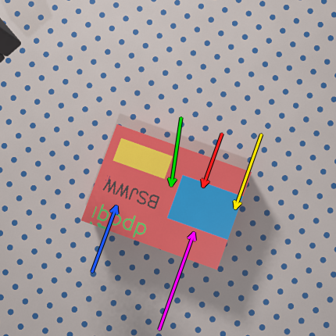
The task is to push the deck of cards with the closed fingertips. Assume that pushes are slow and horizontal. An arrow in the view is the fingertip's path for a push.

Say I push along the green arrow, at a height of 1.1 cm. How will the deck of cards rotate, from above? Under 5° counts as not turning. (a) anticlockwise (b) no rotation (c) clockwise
b
